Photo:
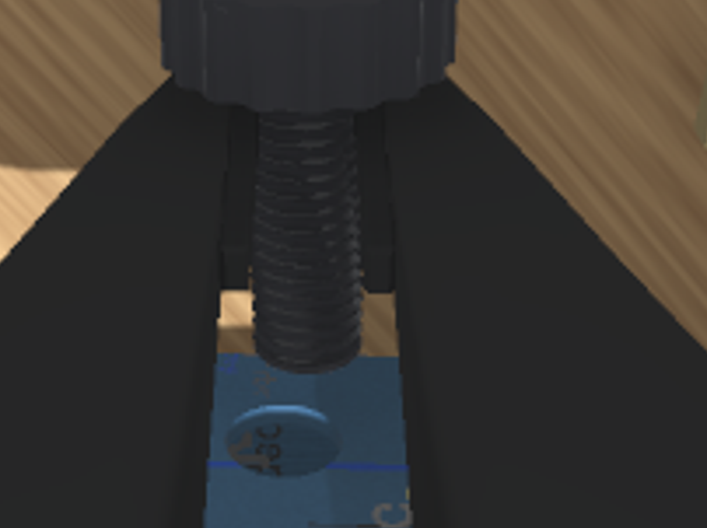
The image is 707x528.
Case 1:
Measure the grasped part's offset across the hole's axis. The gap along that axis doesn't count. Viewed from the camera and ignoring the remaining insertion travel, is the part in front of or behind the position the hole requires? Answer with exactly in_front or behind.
behind
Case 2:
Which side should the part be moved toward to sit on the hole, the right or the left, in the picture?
left
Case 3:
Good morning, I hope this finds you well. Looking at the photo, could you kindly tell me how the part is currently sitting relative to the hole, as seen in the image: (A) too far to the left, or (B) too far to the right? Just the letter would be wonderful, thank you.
B
